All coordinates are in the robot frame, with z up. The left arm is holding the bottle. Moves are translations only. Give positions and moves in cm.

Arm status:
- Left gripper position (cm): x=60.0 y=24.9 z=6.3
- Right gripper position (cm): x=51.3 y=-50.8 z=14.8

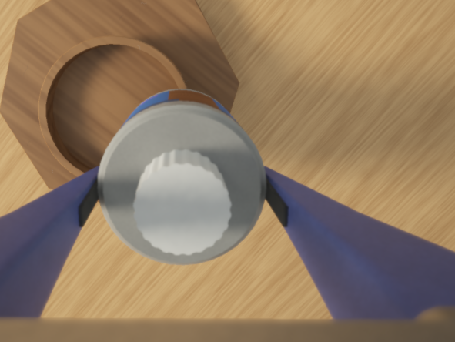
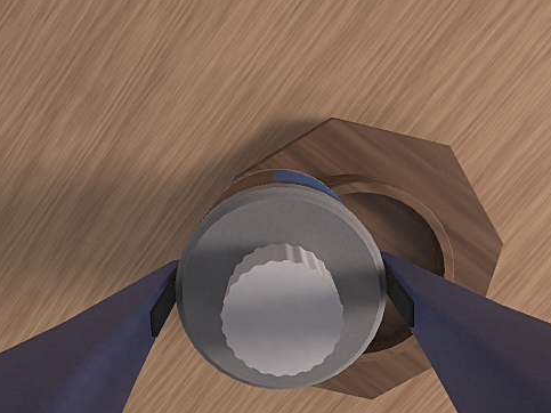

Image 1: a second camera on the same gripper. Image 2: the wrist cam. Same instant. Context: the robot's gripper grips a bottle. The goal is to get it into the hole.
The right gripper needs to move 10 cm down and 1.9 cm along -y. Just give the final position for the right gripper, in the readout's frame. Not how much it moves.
x=51.3 y=-52.7 z=4.8
